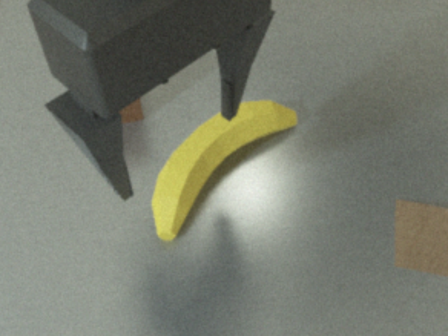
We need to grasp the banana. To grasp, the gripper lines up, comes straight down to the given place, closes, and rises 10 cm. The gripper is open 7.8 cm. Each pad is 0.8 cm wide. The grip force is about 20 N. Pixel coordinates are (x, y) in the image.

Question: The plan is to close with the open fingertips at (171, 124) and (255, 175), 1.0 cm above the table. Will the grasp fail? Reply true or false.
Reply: false
